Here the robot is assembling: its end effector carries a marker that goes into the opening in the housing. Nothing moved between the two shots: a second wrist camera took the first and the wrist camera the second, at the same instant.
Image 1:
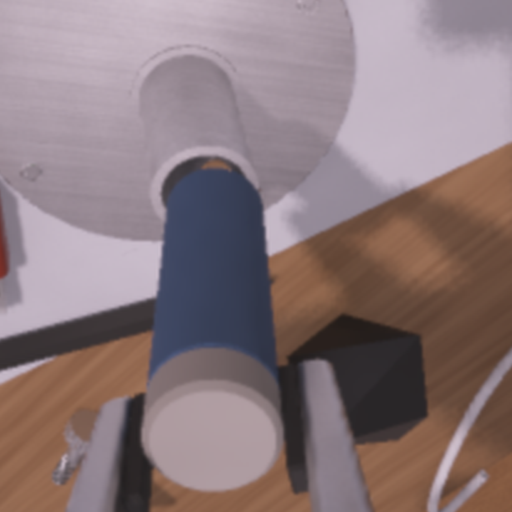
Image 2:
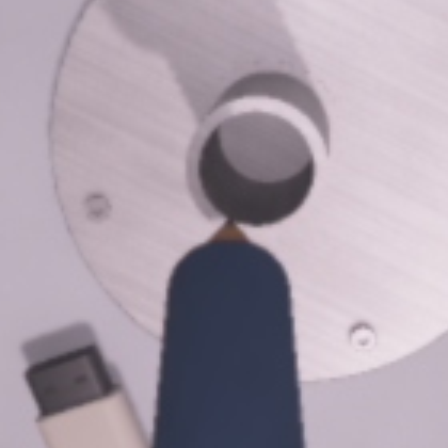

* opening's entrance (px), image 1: (204, 191)
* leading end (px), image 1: (215, 160)
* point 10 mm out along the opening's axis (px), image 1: (210, 219)
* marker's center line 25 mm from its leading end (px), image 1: (214, 214)
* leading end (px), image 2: (229, 224)
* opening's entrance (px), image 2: (256, 169)
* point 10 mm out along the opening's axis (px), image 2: (252, 181)
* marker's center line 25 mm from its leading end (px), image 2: (228, 296)
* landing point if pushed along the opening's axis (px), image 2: (230, 221)
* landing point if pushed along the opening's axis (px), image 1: (214, 154)

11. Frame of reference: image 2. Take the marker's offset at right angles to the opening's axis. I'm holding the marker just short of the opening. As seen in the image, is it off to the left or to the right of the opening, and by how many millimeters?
To the left, 4 mm

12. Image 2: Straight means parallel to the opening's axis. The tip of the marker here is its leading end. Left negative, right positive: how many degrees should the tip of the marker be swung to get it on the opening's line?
4.4°

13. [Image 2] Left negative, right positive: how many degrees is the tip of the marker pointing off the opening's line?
-4.4°

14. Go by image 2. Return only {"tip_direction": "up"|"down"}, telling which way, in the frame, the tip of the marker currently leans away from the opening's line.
{"tip_direction": "up"}

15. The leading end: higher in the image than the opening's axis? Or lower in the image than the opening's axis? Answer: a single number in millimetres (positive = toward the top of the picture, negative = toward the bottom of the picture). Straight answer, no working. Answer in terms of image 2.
-9

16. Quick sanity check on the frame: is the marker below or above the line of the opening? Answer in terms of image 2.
Below
